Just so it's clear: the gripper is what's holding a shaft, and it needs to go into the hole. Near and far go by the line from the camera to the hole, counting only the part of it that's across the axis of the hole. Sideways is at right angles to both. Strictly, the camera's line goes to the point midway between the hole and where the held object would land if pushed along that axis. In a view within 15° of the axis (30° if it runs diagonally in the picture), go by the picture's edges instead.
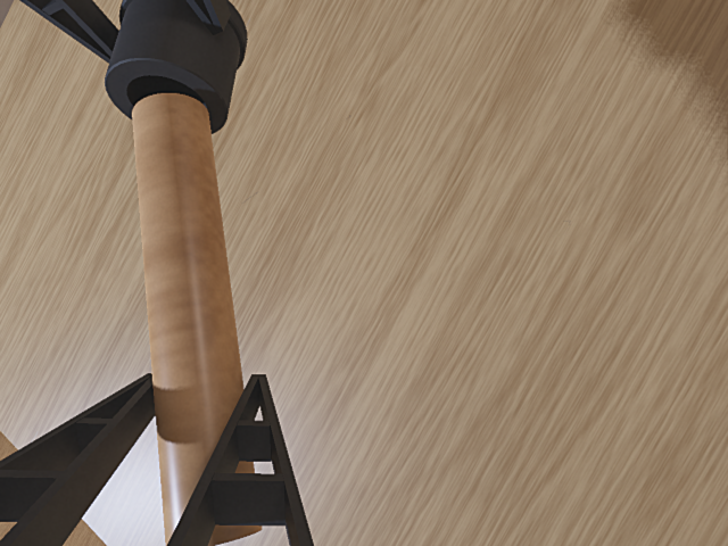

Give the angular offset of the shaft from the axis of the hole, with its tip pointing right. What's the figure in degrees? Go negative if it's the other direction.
-15.2
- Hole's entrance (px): x=167, y=103
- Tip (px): x=171, y=116
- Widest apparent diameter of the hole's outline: 84 px
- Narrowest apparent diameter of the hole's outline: 46 px
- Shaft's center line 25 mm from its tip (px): x=179, y=196
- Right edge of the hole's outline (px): x=206, y=116
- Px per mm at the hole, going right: 3.9
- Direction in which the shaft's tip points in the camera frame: [-0.20, -0.93, 0.30]
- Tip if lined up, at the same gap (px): x=165, y=113
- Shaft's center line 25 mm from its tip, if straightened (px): x=152, y=194
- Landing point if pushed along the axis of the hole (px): x=173, y=106
